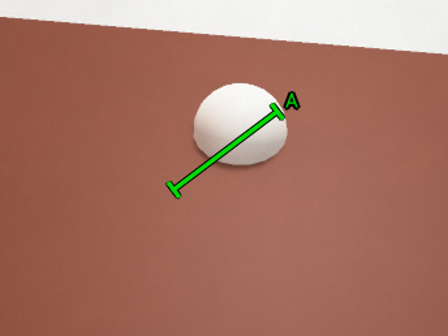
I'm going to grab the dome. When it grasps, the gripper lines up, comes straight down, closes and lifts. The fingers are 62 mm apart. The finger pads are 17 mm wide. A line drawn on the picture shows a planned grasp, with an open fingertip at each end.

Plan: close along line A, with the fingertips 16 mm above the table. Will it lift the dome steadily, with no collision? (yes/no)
no
